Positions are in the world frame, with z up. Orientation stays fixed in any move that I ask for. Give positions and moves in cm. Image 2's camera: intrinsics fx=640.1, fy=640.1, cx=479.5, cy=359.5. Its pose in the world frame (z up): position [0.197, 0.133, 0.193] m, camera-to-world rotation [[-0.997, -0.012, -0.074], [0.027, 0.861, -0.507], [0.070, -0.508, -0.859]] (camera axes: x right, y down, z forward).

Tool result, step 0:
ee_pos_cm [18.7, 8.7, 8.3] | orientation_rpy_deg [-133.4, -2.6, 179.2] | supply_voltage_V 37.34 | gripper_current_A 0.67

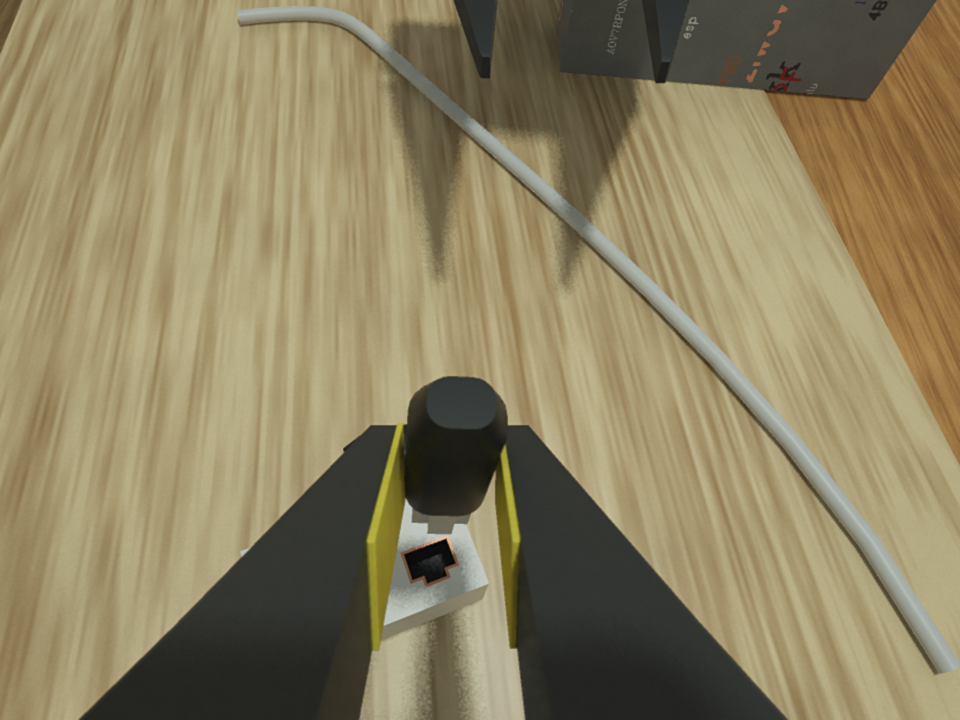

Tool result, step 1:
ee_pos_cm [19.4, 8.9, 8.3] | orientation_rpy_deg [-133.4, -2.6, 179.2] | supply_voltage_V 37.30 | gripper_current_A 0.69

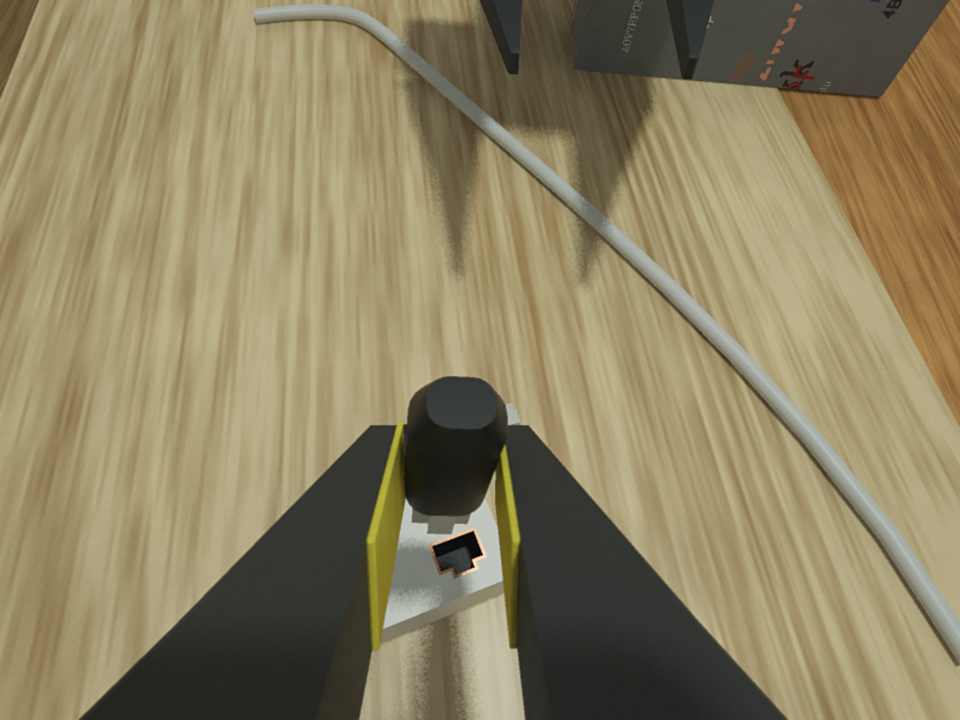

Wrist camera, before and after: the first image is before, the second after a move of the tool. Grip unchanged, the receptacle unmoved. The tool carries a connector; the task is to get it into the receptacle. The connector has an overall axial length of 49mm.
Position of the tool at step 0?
[18.7, 8.7, 8.3]
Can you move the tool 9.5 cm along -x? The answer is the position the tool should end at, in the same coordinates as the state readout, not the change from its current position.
[9.9, 8.9, 8.3]
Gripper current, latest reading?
0.69 A
